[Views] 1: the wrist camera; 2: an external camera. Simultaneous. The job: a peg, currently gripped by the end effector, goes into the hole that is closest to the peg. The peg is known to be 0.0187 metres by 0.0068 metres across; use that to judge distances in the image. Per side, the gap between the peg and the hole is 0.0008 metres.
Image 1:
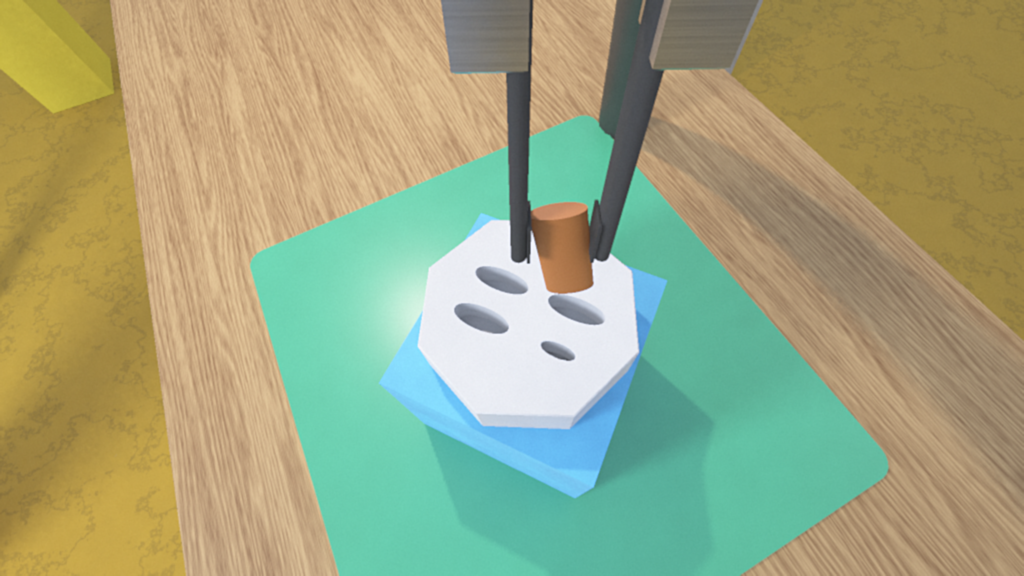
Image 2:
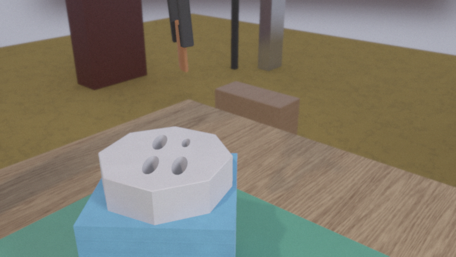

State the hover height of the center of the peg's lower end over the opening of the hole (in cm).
7.9 cm
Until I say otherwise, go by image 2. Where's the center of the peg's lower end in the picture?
(183, 68)
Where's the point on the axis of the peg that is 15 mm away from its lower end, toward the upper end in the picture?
(182, 53)
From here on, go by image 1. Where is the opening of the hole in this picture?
(558, 350)
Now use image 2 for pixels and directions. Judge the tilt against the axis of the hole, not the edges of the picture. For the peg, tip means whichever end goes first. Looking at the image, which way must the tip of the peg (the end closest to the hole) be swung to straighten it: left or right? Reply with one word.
left
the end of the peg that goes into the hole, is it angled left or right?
right
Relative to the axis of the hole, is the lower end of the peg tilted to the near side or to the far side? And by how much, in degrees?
far side, 10°
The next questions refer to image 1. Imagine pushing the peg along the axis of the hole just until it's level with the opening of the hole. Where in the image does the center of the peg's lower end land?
(560, 352)
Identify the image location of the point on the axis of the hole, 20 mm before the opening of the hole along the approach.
(559, 337)
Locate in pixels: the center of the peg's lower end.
(569, 286)
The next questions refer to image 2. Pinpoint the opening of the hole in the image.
(185, 142)
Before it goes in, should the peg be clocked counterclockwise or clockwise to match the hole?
clockwise
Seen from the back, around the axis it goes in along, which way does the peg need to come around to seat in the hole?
Clockwise
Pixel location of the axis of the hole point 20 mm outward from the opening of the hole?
(185, 124)
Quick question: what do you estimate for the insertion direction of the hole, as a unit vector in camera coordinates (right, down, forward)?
[-0.01, 0.91, 0.42]
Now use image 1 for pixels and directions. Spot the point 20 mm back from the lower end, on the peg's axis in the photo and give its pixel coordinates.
(564, 256)
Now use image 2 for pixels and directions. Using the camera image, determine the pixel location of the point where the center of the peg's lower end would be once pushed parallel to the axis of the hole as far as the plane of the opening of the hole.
(186, 141)
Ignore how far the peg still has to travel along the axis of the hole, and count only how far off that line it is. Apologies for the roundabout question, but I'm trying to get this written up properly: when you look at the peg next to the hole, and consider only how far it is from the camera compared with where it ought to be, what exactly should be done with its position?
Move it closer to the camera
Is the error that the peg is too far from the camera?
Yes
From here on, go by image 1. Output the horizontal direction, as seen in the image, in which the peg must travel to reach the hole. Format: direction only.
left
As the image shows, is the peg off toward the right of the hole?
Yes
